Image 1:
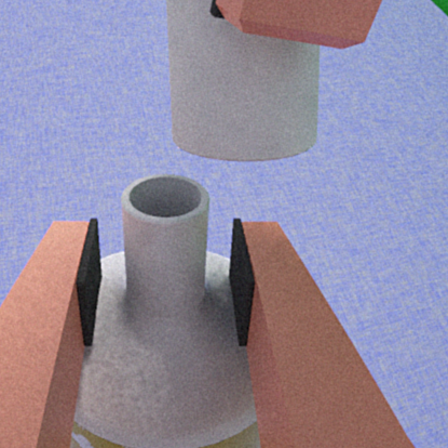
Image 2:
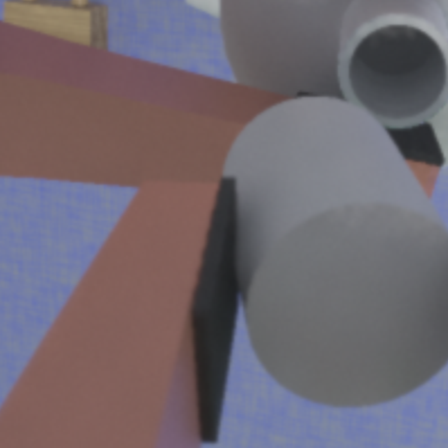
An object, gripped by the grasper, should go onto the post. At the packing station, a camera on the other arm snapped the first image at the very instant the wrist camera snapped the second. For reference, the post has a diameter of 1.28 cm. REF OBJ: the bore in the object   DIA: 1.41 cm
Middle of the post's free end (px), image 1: (165, 196)
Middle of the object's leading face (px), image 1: (244, 138)
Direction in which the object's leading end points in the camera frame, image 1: [0.05, 0.92, 0.38]
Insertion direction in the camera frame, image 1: [0.00, 0.84, 0.54]
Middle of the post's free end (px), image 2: (397, 72)
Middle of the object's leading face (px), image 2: (311, 181)
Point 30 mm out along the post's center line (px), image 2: (408, 171)
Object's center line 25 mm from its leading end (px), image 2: (356, 297)
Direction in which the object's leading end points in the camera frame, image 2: [-0.18, -0.31, 0.93]
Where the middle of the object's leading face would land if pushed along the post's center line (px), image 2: (316, 139)
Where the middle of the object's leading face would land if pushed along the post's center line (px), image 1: (237, 222)

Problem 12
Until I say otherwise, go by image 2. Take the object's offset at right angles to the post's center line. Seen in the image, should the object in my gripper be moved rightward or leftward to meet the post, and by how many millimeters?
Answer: Rightward, 8.5 mm

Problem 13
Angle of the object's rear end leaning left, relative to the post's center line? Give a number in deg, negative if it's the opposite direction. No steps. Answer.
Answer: -11

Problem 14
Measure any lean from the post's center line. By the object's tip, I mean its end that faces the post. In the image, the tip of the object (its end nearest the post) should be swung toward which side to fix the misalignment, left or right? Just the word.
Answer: right

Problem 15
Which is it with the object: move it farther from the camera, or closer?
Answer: Move it closer to the camera, 7.8 mm.

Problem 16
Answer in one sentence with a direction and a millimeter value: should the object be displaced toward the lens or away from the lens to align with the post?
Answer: It should be displaced 7.8 mm toward the lens.
